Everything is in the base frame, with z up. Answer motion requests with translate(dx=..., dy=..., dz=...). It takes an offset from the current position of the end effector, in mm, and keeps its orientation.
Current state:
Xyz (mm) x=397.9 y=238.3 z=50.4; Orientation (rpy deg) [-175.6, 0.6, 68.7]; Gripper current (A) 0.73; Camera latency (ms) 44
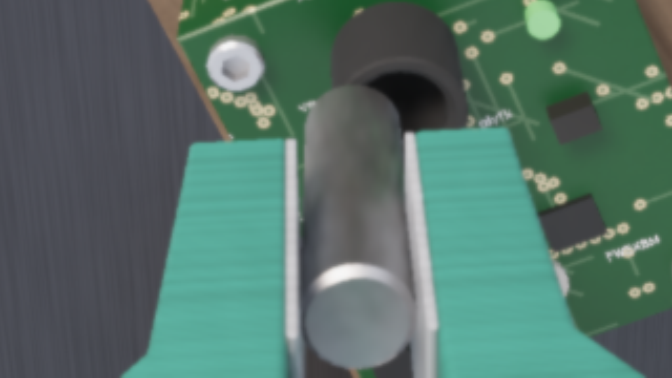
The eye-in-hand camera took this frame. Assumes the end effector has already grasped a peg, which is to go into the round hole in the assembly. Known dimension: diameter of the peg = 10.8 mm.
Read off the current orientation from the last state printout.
[-175.6, 0.6, 68.7]

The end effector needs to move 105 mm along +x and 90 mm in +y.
translate(dx=105.0, dy=90.0, dz=0.0)
